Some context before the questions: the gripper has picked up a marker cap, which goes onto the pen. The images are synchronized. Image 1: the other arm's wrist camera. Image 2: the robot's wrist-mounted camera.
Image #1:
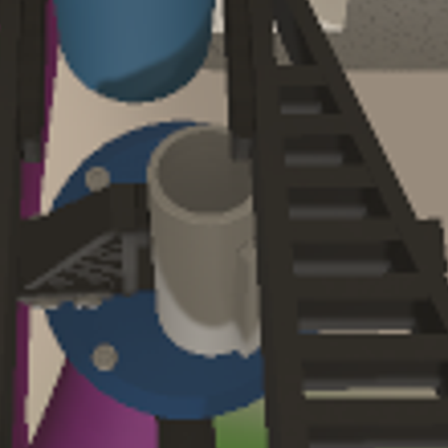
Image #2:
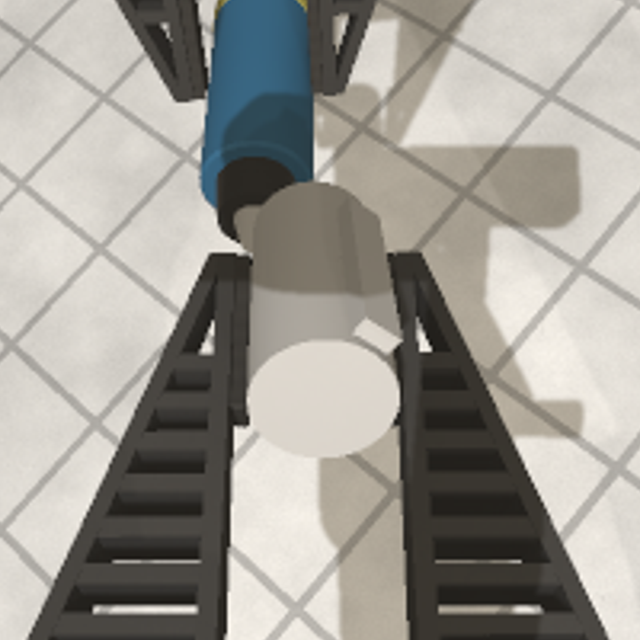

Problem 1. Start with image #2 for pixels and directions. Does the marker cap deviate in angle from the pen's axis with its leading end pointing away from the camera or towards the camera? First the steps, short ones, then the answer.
Leading end at (312, 234)
30 mm back along its center line: (321, 365)
If it were straight, that would be at (312, 417)
The difference has a component of 42.7 px towards the camera
At about 4.71 px/mm, that's 42.7 / 4.71 = 9.1 mm
Its back end leans asin(9.1 / 30) = 18° that way, so its leading end points away from the camera
Final answer: away
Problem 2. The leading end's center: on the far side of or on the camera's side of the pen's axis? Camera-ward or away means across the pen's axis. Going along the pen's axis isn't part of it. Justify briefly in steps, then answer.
Image #2: leading end at (312, 234), pen at (253, 244)
Image #1: leading end at (208, 171), pen at (135, 74)
Let g be the gap along the axis, d the offset away from image #2's camera, and s the offset to the right in image #2
s ≈ 8.6 mm
In image #2 it looks -1.8 mm out along the axis: 0.74 g + 0.67 d - 0.03 s = -1.8
In image #1 it looks 13.2 mm out along the axis: 0.38 g - 0.92 d - 0.08 s = 13.2
Solving: g = 8.4 mm, d = -11.6 mm
Final answer: camera's side
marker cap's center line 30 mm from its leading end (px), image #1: (209, 285)
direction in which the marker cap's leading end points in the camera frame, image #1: [-0.05, -0.67, -0.74]
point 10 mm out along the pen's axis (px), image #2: (251, 294)
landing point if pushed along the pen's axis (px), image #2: (312, 191)
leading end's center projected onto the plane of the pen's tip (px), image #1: (211, 151)
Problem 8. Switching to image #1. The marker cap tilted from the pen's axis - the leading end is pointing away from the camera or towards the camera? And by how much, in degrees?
away, 17 deg
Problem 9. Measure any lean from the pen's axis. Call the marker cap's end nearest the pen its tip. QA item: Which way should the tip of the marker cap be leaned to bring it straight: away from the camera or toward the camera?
The tip should be leaned 17° toward the camera.
